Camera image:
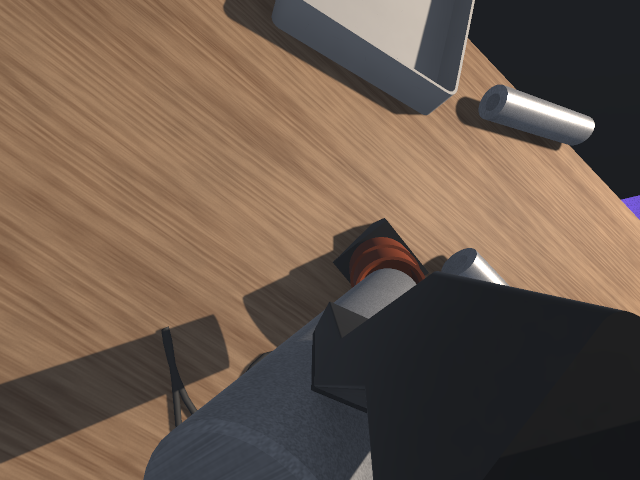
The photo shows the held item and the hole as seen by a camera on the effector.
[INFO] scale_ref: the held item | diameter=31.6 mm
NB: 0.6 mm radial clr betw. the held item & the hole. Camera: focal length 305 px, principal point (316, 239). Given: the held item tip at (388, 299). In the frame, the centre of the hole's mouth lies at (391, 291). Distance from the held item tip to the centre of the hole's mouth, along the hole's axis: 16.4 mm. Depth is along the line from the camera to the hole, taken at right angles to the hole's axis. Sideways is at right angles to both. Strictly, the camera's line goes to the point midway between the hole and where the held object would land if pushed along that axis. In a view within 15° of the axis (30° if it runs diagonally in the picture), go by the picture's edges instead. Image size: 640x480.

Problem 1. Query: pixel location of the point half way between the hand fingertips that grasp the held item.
(316, 413)

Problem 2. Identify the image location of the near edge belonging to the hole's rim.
(380, 265)

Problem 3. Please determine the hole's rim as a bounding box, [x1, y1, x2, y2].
[361, 263, 421, 318]

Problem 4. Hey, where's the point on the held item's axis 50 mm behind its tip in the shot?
(369, 332)

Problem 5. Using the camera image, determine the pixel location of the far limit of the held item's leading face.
(399, 329)

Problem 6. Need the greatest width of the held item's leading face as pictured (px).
65 px

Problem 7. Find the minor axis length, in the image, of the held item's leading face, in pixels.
59 px

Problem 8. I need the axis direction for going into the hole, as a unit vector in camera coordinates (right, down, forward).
[0.08, -0.19, 0.98]

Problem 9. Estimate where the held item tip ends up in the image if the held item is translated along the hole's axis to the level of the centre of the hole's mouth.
(384, 288)

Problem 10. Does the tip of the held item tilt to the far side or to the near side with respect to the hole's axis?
Far side

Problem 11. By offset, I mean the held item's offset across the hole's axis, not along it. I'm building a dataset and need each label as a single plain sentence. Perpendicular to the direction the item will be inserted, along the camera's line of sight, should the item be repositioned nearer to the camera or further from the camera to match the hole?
It should be repositioned further from the camera.

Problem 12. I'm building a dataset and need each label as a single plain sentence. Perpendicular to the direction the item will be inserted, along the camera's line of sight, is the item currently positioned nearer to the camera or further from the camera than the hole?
It is positioned nearer to the camera.

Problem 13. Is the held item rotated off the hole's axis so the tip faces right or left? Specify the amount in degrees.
Right, 12 degrees

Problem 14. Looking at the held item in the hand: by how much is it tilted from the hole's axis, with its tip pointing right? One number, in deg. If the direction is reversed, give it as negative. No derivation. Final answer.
12
